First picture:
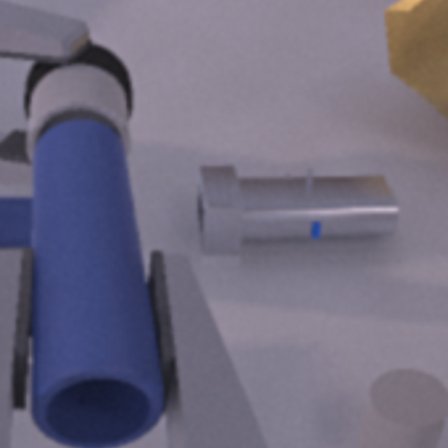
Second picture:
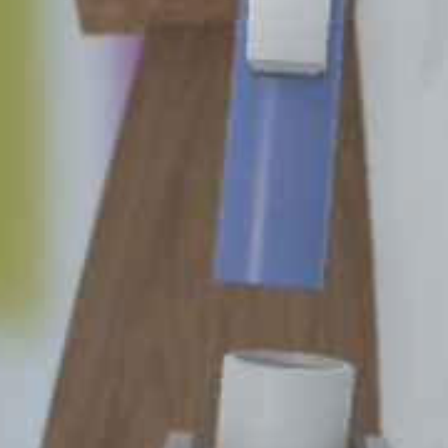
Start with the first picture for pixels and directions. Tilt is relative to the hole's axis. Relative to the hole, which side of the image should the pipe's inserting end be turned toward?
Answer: Right
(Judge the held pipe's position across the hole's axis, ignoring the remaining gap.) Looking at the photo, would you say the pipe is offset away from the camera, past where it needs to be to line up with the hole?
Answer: No
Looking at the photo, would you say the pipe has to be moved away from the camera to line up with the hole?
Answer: Yes
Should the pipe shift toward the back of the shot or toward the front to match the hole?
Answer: Toward the back
